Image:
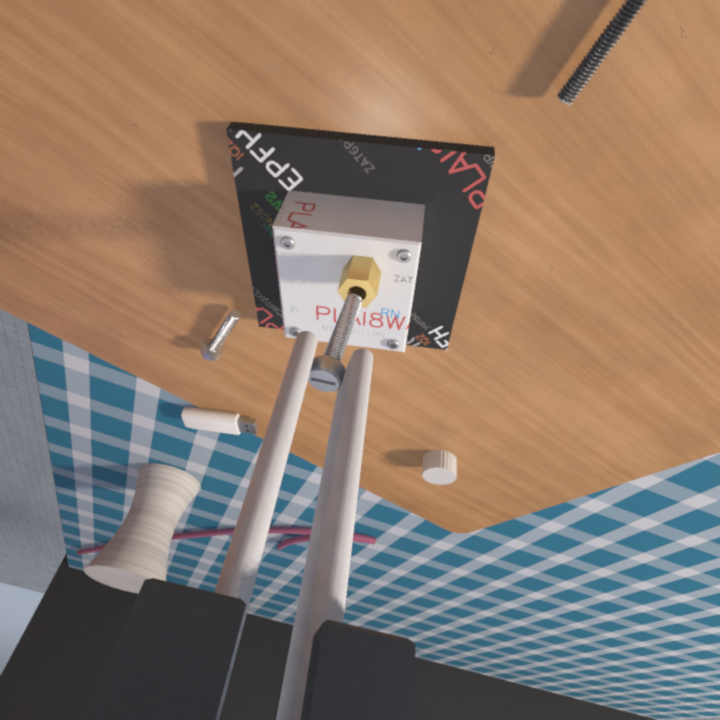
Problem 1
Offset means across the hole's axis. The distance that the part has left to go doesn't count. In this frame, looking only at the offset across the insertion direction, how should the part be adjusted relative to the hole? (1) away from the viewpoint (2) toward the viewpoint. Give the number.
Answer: 2
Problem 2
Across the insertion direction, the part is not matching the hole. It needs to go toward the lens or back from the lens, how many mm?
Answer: Toward the lens, 2.7 mm.
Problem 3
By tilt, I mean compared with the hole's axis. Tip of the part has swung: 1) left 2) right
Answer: 2
